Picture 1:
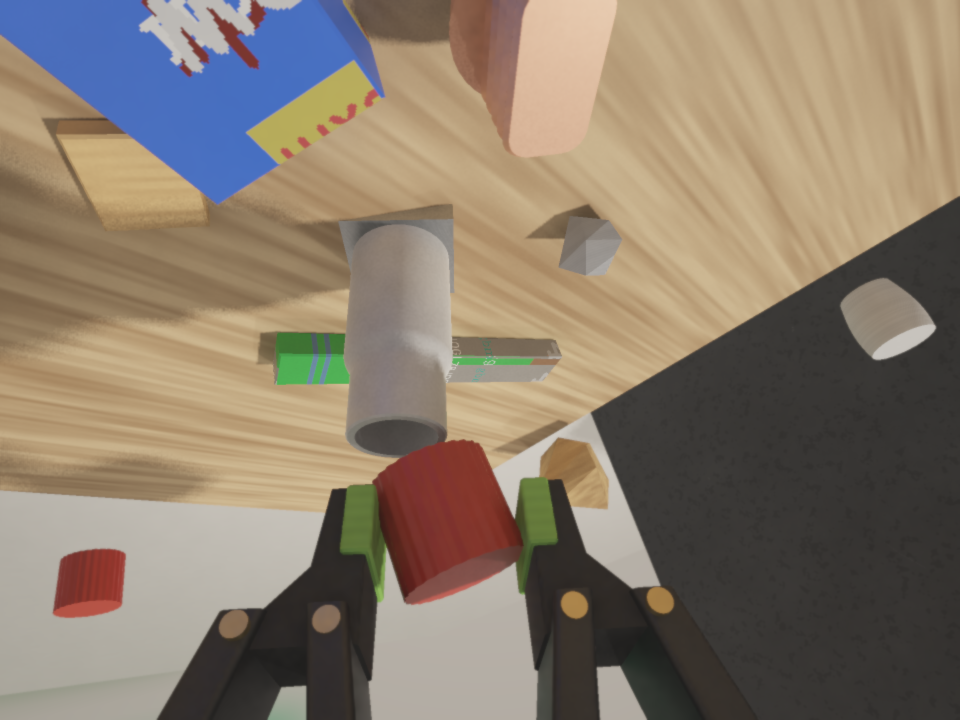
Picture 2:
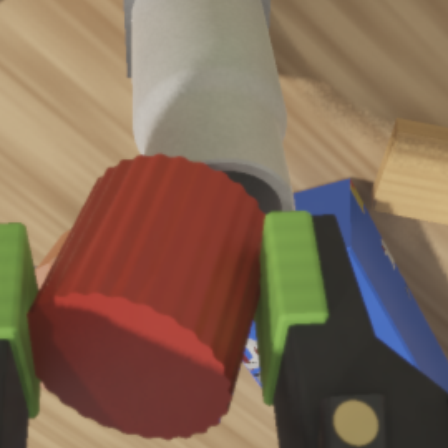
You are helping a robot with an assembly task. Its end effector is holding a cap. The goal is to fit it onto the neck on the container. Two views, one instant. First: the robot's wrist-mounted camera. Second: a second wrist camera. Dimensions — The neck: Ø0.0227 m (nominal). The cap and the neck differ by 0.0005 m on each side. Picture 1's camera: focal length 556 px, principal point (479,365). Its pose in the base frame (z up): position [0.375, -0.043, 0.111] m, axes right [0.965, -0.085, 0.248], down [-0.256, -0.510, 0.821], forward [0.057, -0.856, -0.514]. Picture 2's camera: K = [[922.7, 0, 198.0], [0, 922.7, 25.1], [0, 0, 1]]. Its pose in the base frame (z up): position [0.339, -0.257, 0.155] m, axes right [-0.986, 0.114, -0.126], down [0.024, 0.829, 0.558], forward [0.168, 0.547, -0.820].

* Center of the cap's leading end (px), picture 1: (427,471)
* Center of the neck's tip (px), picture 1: (396,438)
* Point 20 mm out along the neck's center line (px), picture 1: (394,527)
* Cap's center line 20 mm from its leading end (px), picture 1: (459,555)
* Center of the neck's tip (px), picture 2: (221,216)
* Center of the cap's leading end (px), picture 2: (179,226)
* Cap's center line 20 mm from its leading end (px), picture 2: (134,341)
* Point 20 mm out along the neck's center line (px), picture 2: (234,325)
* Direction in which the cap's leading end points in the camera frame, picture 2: [0.26, -0.54, 0.80]
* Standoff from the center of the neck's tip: 6.3 mm
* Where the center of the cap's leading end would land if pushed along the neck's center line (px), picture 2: (177,195)
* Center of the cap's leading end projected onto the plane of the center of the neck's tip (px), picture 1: (427,446)
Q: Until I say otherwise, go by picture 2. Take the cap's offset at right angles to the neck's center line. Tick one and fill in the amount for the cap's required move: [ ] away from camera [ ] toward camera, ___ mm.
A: Away from camera, 5.2 mm
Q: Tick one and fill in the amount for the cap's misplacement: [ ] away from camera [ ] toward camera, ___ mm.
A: Toward camera, 5.2 mm
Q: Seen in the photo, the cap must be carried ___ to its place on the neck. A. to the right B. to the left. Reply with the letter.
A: A
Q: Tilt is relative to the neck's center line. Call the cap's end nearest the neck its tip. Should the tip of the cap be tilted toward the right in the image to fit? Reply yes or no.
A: no
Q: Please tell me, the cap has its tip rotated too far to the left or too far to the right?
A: Too far to the right.
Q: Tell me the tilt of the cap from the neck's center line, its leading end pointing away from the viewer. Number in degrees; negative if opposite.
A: 1.4
